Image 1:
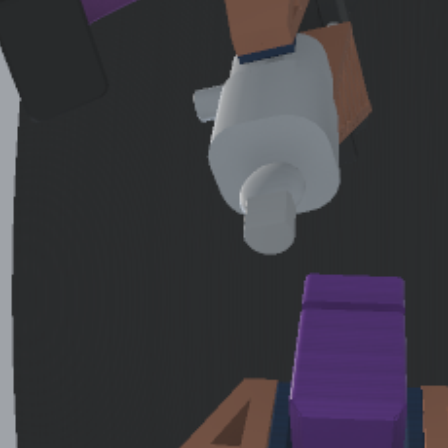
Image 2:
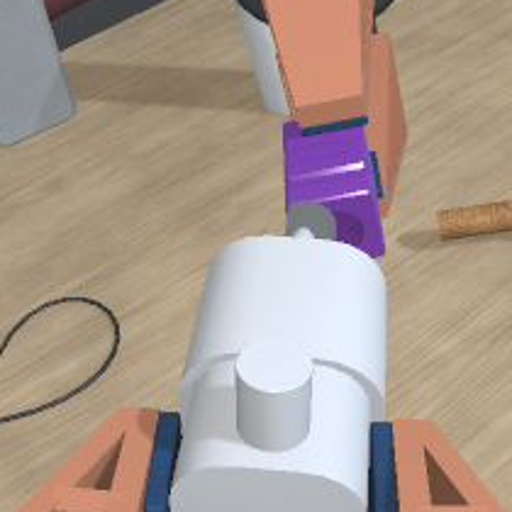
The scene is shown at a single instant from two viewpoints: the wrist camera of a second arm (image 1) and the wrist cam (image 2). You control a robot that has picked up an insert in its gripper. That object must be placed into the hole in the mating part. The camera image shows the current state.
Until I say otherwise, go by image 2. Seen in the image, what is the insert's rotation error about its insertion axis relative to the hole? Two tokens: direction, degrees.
clockwise 14
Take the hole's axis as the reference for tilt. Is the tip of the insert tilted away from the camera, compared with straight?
Yes
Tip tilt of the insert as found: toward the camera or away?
As found, the tip is tilted 3° away from the camera.
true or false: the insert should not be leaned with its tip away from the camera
true
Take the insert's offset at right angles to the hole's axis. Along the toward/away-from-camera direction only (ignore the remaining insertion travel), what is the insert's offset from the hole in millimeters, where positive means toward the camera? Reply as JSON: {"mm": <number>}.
{"mm": 16}
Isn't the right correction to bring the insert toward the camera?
No
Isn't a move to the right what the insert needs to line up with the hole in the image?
Yes
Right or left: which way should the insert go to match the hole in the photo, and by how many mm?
Right, 5 mm
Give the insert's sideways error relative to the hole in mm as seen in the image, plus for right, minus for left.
-5 mm
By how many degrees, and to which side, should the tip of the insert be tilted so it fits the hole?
6° to the left
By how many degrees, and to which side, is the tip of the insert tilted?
6° to the right
